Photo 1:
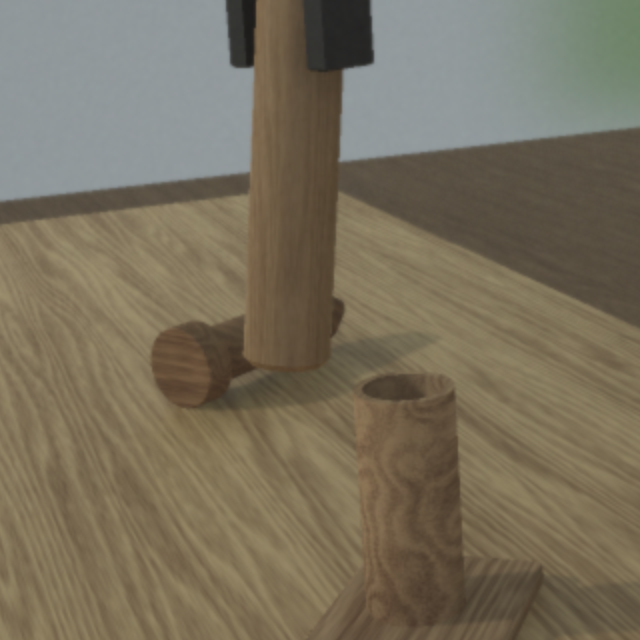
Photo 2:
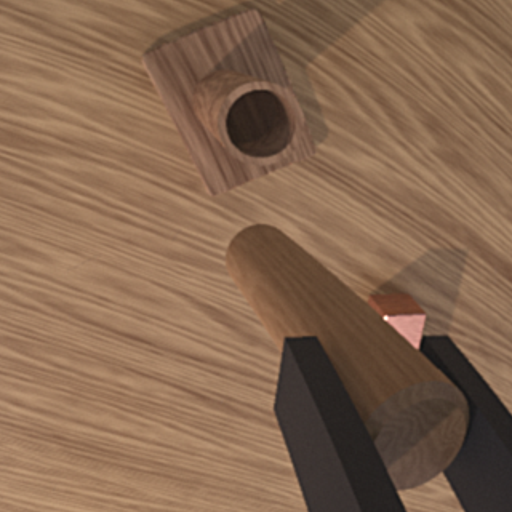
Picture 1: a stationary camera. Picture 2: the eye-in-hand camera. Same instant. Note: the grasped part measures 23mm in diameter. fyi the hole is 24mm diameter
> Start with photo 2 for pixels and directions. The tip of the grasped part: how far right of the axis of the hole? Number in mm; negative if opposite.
-2.2
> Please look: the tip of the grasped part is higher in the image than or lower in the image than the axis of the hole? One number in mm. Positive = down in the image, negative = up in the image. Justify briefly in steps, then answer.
Tip at (258, 256), hole at (261, 124)
Gap along the axis ≈ 17.7 mm
Pushed straight in, it lands at (247, 236)
Its miss has a component of 113.7 px down in the image
Scale that way ≈ 2.76 px/mm
Offset = 113.7 / 2.76 = 41.2 mm
Answer: 41.2
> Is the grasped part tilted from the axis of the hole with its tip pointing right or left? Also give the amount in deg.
left, 2 degrees
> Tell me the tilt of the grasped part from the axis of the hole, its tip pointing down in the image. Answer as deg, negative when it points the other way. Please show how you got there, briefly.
Tip at (258, 256)
50 mm back along its center line: (311, 315)
If it were straight, that would be at (301, 335)
The difference has a component of 19.5 px up in the image
At about 3.51 px/mm, that's 19.5 / 3.51 = 5.6 mm
Its tail end leans asin(5.6 / 50) = 6° that way, so its tip points down in the image
Answer: 6
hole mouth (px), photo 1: (403, 386)
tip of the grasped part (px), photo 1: (286, 362)
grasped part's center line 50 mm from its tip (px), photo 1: (294, 176)
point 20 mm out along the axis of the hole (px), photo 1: (400, 319)
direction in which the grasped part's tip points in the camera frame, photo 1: [-0.05, 0.99, 0.14]
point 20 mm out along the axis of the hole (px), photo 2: (277, 134)
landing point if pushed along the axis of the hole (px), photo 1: (291, 426)
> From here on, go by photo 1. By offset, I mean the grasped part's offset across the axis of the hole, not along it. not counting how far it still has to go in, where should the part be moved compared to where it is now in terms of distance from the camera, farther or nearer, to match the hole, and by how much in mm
farther, 26.5 mm
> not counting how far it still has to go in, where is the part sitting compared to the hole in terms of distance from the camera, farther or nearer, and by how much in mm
nearer, 26.5 mm
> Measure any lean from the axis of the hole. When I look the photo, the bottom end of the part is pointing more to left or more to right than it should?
left
